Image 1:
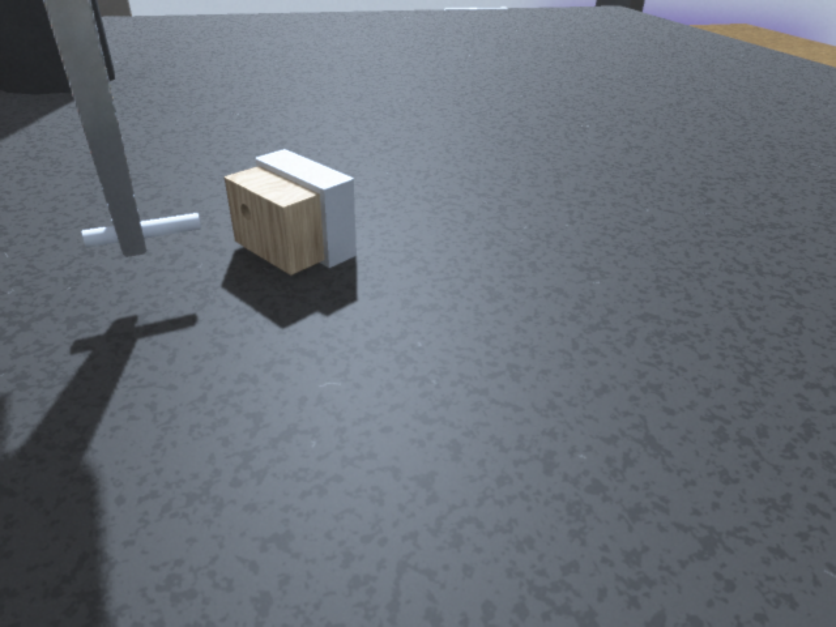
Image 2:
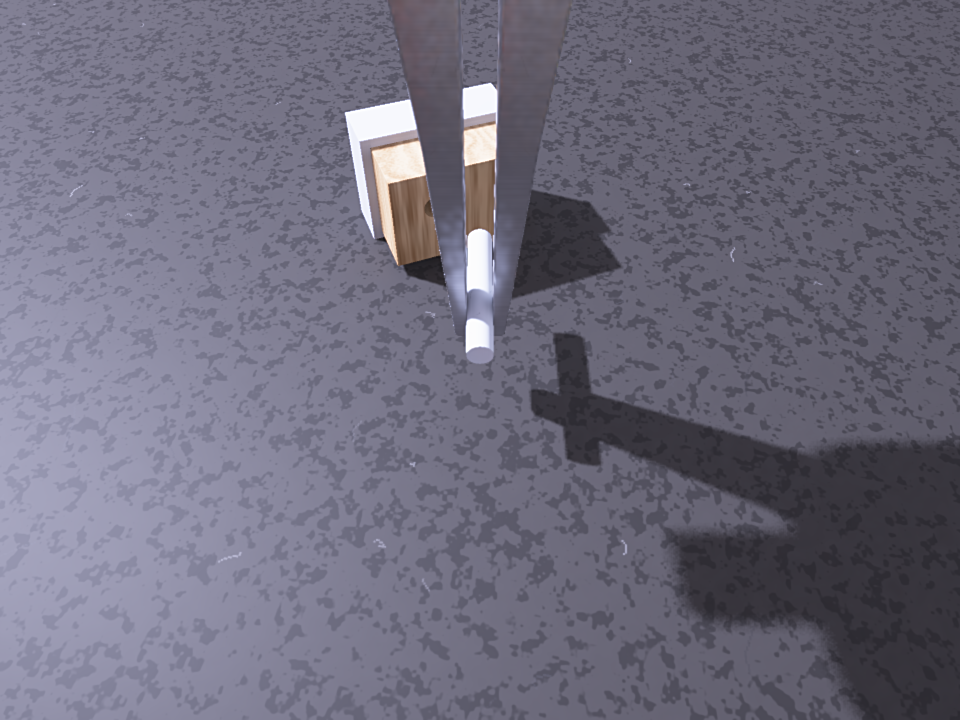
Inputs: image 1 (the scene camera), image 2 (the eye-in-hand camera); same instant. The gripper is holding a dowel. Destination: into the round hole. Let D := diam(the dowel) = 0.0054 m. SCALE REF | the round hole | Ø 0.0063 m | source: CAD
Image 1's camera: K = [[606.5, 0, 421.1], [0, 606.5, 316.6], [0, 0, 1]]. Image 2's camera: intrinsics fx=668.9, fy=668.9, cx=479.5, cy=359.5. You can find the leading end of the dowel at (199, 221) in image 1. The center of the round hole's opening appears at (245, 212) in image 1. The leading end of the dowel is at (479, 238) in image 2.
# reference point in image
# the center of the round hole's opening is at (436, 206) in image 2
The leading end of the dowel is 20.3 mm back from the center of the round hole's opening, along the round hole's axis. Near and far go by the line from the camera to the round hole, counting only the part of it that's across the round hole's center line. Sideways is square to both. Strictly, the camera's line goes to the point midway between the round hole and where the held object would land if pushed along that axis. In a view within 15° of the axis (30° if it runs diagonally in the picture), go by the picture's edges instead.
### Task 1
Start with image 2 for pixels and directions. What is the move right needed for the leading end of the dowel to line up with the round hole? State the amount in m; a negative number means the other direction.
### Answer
-0.0054
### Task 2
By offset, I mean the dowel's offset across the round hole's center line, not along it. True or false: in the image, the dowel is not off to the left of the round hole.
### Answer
True
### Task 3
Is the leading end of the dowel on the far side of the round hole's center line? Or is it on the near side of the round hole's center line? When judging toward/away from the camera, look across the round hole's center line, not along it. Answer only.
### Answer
near side
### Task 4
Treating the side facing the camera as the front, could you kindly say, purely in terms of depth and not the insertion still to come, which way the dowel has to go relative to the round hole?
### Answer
Toward the back
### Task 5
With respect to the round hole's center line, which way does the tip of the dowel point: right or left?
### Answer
right
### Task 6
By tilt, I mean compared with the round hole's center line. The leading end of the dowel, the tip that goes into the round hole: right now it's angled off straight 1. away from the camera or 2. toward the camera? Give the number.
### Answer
1
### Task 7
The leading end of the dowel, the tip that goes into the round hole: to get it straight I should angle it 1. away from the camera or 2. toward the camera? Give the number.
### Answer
2
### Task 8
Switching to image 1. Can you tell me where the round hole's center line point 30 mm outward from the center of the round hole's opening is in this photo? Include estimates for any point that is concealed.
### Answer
(169, 239)
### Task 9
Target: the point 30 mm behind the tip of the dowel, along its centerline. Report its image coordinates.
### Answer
(101, 236)
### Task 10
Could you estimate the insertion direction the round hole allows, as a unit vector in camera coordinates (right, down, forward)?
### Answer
[0.68, -0.41, 0.61]
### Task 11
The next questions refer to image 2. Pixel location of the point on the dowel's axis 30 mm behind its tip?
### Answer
(479, 336)
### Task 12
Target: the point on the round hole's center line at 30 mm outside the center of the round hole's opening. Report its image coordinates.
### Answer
(479, 285)
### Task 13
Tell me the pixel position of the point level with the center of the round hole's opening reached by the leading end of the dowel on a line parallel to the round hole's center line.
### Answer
(450, 188)
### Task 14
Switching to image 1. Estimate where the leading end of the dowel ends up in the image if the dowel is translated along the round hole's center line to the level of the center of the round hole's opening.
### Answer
(250, 203)
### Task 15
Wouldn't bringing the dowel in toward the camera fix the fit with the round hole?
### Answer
No
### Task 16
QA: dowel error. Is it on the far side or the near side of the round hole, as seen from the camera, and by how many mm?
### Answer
Near side, 5.6 mm
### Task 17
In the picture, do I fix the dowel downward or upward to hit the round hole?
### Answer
Fix it downward in the picture.
